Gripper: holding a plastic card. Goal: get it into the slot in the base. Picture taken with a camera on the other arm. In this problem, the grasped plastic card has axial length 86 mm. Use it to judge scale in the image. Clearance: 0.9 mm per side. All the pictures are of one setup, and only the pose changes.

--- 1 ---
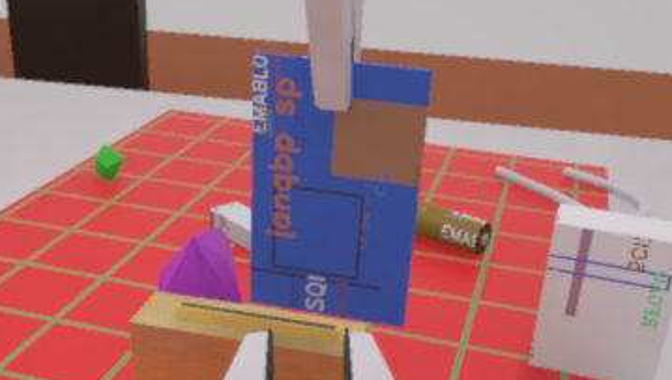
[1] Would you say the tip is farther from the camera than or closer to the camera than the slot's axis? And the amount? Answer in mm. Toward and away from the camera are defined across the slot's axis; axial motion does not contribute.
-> 4.6 mm closer

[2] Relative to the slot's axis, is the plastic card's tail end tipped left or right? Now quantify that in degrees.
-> 0 deg

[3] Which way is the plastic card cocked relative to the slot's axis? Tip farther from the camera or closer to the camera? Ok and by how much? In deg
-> 0 deg

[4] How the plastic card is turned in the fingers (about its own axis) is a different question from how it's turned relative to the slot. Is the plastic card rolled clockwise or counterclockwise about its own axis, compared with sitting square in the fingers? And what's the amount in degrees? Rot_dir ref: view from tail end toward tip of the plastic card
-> 4 deg counterclockwise
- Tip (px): [325, 314]

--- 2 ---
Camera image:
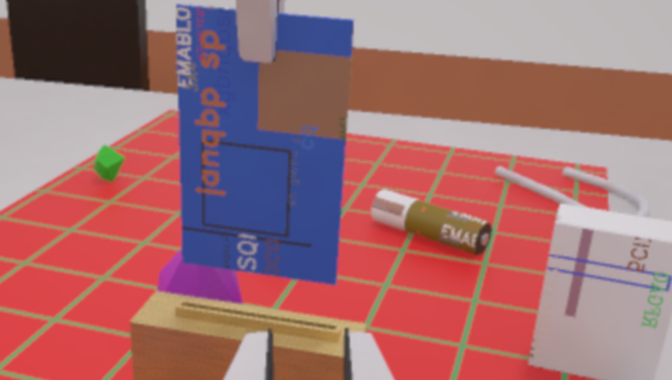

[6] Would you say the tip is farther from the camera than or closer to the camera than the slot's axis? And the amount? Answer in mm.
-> 0.0 mm

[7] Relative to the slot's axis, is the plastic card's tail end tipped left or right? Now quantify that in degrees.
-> 0 deg

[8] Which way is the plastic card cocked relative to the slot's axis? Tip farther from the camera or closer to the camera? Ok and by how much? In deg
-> 0 deg

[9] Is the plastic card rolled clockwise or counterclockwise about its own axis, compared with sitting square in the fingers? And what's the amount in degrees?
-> 0 deg
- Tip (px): [258, 273]

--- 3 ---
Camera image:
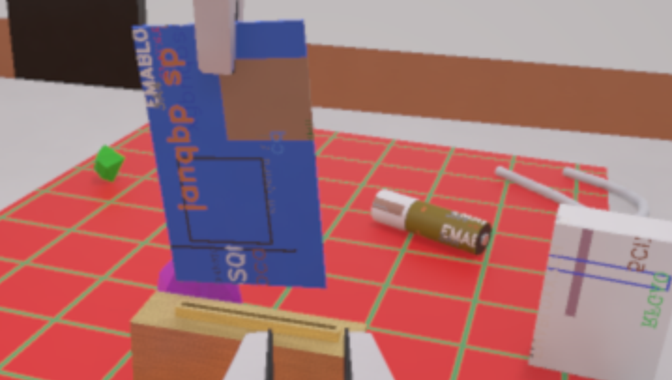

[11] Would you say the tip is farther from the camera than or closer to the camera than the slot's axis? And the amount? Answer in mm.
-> 2.4 mm closer

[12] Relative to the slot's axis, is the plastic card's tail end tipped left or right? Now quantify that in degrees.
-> 7 deg left

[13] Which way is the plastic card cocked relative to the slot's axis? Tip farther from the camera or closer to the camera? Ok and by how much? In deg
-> 1 deg closer

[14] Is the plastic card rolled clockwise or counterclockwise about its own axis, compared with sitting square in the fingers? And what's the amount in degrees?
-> 6 deg clockwise
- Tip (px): [249, 284]

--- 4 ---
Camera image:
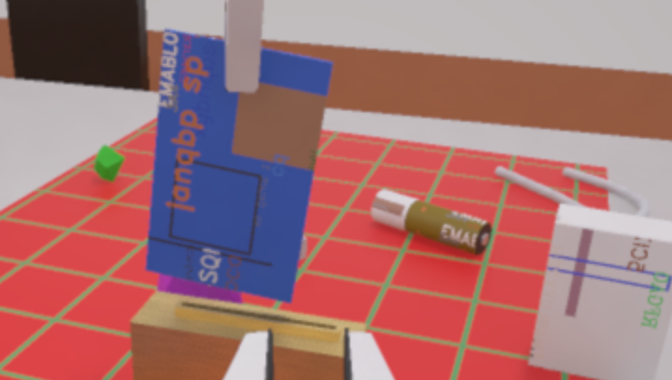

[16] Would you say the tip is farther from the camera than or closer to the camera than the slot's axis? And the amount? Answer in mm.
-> 12.4 mm farther

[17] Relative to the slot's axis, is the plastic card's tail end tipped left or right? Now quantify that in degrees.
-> 6 deg right

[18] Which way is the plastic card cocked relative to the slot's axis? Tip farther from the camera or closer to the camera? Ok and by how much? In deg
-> 1 deg farther

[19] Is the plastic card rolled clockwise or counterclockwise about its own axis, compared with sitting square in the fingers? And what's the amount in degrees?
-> 18 deg clockwise
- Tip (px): [218, 286]

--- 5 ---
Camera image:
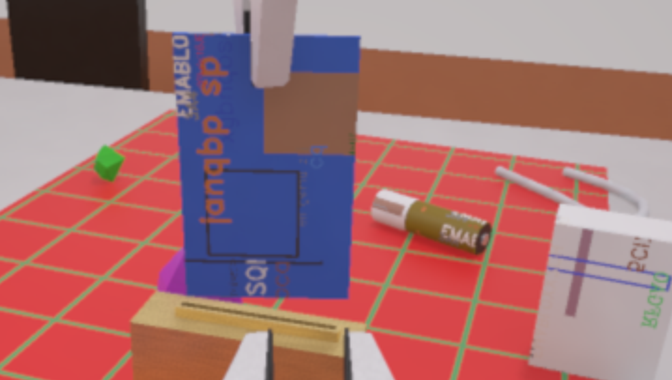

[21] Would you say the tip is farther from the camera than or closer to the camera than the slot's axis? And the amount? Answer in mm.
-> 8.1 mm closer

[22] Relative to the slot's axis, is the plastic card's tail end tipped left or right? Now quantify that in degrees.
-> 2 deg left

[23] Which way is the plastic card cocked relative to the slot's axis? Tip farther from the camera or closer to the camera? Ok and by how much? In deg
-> 0 deg

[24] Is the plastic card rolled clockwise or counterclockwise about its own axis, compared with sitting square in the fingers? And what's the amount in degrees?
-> 25 deg clockwise
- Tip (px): [267, 297]

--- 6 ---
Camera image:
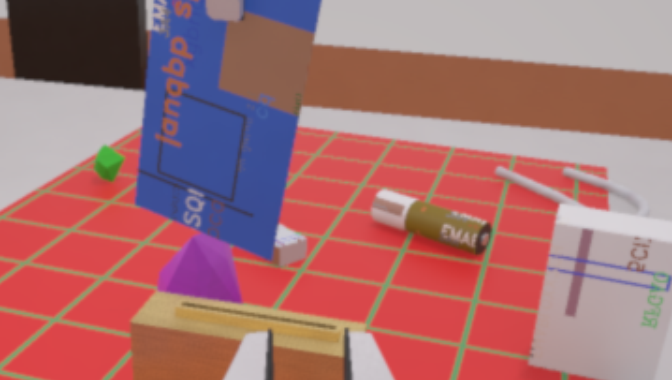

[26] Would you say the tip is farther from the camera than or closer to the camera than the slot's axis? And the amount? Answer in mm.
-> 6.7 mm farther

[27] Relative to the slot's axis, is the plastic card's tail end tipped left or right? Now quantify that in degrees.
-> 8 deg right

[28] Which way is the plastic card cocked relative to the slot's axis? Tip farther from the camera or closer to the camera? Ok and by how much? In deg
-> 4 deg farther
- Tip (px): [201, 232]

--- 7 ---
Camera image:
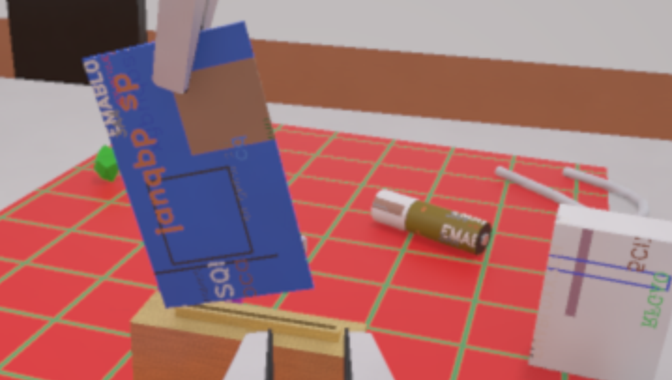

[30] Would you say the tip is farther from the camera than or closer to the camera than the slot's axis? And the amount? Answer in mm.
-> 6.8 mm closer

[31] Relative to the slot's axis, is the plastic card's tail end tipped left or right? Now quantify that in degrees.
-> 16 deg left

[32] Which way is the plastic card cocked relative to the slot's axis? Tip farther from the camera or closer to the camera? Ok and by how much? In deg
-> 7 deg closer

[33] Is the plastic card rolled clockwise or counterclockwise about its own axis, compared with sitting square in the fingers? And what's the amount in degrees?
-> 1 deg counterclockwise
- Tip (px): [238, 298]

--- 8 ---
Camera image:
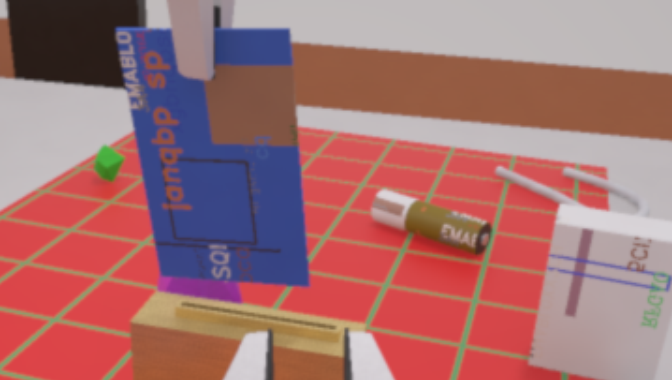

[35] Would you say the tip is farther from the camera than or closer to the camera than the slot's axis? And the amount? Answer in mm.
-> 2.3 mm farther

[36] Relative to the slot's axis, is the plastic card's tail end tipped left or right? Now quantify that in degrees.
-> 7 deg left

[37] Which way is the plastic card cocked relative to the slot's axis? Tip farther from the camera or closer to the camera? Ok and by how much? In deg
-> 3 deg farther

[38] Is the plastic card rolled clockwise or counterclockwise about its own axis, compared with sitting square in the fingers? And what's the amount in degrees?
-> 10 deg counterclockwise
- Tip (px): [233, 281]
